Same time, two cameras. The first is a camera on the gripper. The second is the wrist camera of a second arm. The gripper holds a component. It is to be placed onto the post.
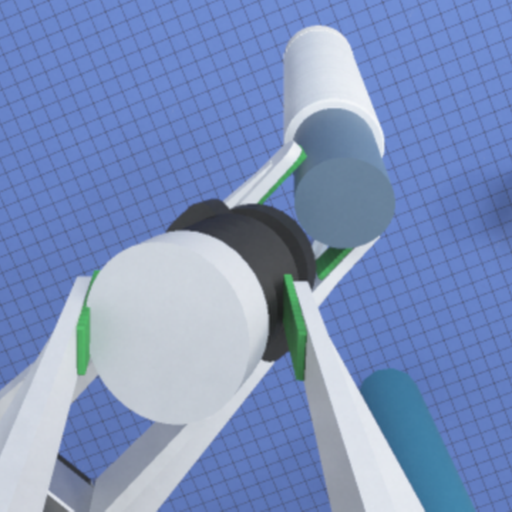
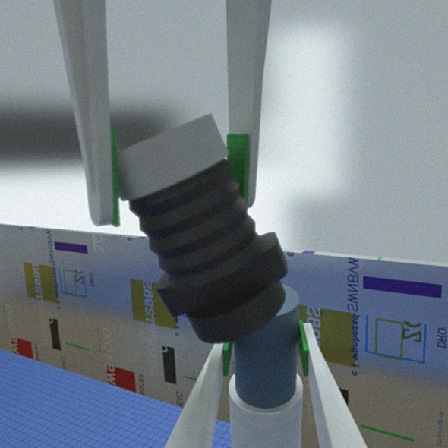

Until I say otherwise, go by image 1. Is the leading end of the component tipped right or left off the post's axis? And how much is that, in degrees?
Right, 14°
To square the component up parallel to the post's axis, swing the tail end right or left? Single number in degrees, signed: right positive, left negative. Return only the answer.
+14
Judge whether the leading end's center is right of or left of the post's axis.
Left
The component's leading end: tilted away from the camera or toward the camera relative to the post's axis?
Away
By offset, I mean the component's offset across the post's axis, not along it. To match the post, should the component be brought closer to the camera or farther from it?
Closer
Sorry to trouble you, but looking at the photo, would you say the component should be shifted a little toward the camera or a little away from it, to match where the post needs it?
toward
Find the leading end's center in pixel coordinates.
[256, 263]
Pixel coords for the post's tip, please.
[344, 203]
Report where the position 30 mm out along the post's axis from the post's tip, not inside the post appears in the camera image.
[355, 266]
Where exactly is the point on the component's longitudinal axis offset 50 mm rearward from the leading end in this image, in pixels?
[175, 323]
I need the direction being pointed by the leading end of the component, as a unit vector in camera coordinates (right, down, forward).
[0.38, 0.01, 0.93]
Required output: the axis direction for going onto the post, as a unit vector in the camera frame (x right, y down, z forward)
[0.13, -0.27, 0.95]
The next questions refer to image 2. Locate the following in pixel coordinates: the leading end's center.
[241, 311]
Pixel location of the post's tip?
[265, 297]
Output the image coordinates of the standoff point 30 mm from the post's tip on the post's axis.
[265, 219]
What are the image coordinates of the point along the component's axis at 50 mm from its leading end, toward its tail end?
[166, 155]
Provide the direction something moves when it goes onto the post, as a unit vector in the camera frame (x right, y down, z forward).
[0.00, 0.94, 0.34]
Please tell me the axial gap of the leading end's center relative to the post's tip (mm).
9.1 mm
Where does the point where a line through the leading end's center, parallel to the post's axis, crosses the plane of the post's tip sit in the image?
[241, 337]
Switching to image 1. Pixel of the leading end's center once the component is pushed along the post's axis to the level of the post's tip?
[258, 244]
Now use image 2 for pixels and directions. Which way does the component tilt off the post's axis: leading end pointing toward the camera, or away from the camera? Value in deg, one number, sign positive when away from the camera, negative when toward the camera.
-3
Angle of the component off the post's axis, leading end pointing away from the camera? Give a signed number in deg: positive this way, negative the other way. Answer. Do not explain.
-3
